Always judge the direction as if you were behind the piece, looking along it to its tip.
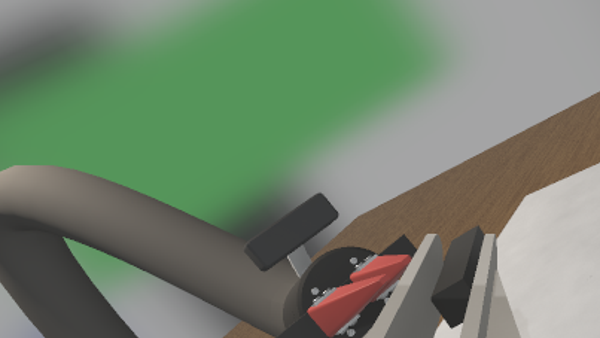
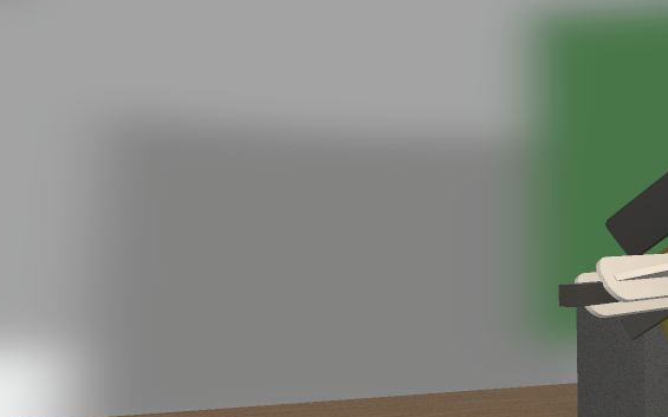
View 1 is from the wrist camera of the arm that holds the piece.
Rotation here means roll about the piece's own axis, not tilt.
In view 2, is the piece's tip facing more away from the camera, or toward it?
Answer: Toward

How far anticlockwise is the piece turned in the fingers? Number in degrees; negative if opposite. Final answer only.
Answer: +31
